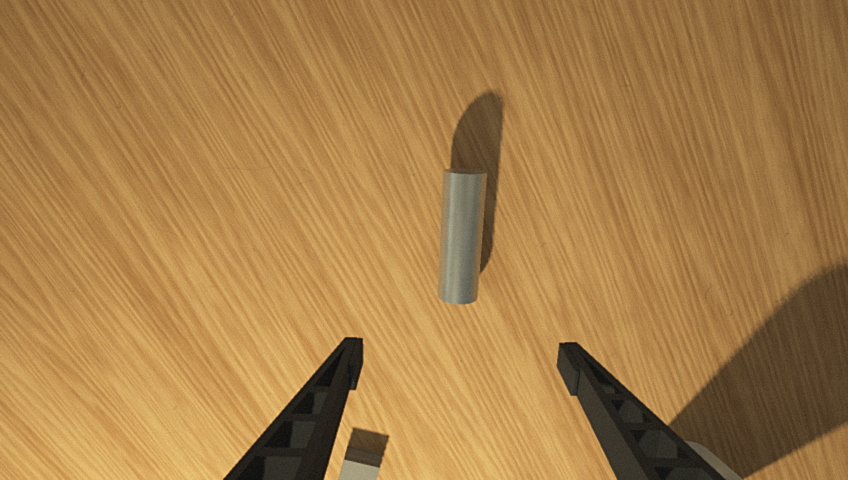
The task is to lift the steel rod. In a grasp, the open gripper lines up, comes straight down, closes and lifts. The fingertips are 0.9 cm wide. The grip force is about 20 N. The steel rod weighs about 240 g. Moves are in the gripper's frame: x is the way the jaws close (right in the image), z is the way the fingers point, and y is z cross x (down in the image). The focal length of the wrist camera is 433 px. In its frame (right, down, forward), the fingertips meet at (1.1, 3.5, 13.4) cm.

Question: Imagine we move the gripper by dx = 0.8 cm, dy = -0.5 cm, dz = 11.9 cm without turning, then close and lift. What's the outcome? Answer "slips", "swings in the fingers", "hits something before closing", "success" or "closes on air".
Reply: success

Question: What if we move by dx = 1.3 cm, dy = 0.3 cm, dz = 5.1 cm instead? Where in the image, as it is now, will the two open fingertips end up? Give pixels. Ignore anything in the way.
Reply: (412, 294) and (554, 297)

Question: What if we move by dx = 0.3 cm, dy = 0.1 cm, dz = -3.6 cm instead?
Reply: (352, 437) and (614, 444)

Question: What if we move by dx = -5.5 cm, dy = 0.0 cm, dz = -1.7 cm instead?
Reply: (154, 377) and (372, 382)

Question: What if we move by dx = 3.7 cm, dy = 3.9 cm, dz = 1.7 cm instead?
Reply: (473, 421) and (634, 425)

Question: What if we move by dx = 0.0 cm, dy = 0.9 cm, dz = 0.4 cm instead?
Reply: (366, 366) and (550, 370)

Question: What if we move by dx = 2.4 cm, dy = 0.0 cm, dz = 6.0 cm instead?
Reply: (439, 279) and (575, 282)

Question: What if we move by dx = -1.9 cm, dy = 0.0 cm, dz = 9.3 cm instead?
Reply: (354, 254) and (470, 256)

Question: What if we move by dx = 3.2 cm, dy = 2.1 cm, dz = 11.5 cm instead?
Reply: (450, 278) and (554, 280)
